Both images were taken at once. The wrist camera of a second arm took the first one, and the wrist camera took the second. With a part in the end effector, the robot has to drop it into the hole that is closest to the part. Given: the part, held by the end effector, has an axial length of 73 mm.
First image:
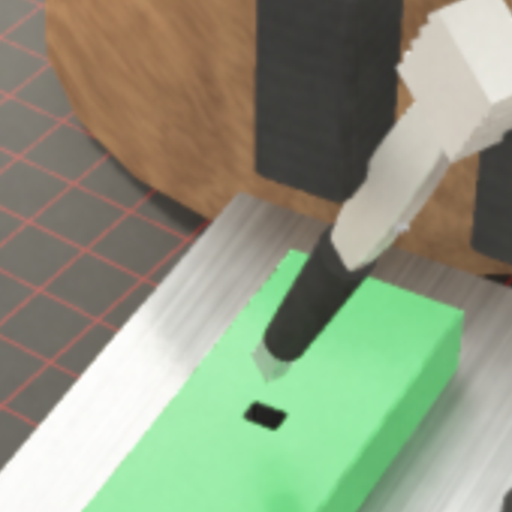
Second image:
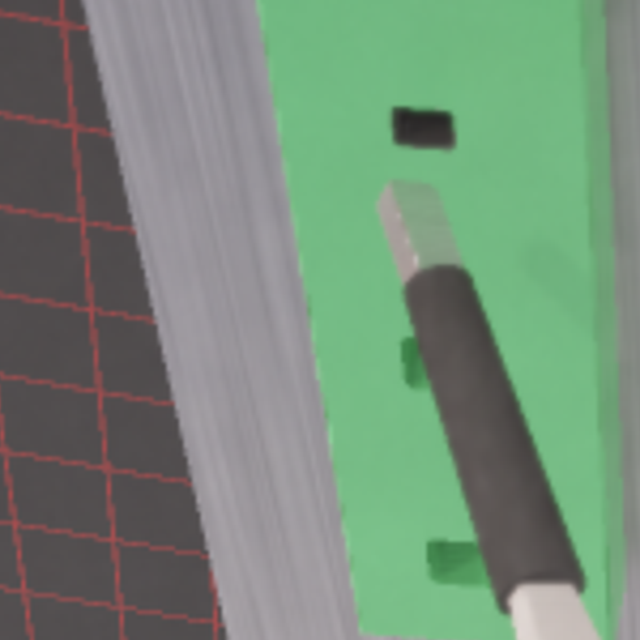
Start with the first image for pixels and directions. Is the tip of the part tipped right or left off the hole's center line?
Left
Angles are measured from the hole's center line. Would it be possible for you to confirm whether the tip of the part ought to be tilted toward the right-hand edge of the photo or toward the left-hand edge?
It ought to be tilted toward the right-hand edge.
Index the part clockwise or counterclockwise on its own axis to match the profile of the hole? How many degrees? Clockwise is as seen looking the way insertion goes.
Counterclockwise, 29°
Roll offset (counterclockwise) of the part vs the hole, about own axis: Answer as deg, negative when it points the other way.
-29
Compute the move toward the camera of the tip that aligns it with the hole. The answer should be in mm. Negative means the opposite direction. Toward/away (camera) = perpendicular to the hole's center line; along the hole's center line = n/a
0.1
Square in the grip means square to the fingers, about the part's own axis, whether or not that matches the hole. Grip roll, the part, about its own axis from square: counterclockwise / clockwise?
Clockwise
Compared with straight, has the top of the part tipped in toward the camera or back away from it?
It has tipped 26 degrees in toward the camera.
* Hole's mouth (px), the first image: [265, 415]
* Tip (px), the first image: [266, 366]
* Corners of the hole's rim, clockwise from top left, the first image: [254, 400], [288, 413], [275, 431], [241, 417]
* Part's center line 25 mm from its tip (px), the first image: [328, 278]
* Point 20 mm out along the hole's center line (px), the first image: [267, 277]
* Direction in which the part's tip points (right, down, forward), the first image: [-0.21, 0.25, 0.95]
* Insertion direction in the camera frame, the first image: [0.01, 0.65, 0.76]
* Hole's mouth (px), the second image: [423, 128]
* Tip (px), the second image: [404, 191]
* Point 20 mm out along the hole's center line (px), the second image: [370, 315]
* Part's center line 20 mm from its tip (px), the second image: [488, 436]
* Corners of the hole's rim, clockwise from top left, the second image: [390, 107], [451, 112], [455, 149], [395, 145]
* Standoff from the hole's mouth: 7.2 mm
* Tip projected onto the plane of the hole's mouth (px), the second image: [423, 127]
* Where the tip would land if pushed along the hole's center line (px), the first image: [265, 414]
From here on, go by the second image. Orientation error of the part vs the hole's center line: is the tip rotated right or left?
Left
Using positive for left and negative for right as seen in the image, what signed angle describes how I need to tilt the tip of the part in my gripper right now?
-28°
